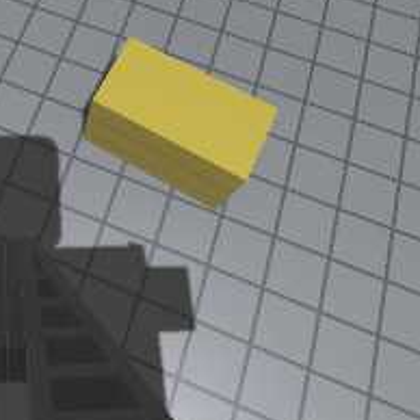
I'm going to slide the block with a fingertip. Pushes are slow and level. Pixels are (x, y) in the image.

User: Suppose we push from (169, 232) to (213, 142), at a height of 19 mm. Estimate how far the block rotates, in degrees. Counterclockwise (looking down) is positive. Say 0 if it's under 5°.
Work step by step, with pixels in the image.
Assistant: In the image, it goes mostly up.
The center of mass is at (173, 124).
The push's line passes right of the center of mass.
Pushing up, right of the center of mass, turns it counterclockwise.
Answer: 30
